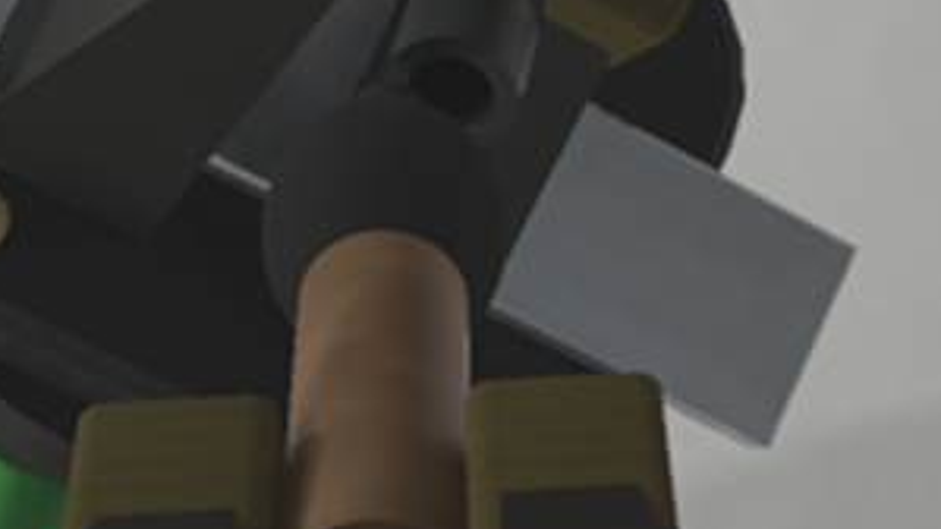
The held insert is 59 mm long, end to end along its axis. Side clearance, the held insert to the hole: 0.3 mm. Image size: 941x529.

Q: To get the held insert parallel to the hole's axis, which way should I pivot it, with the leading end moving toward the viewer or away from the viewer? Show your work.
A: If it were straight, the held insert would be seen about 39° from end-on
It's seen about 26° from end-on
Its tail end leans 39 - 26 = 13° toward the viewer, so its leading end points away from the viewer
Final answer: Toward
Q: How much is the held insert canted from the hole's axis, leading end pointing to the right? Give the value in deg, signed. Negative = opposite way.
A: -7
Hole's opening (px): (450, 93)
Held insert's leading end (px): (389, 114)
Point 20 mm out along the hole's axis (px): (374, 347)
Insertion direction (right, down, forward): [0.12, -0.64, 0.75]
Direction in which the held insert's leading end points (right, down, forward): [-0.07, -0.50, 0.86]
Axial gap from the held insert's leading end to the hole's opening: 2.2 mm
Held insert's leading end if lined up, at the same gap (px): (443, 119)
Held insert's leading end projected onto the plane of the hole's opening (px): (397, 88)
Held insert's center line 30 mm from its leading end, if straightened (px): (254, 527)
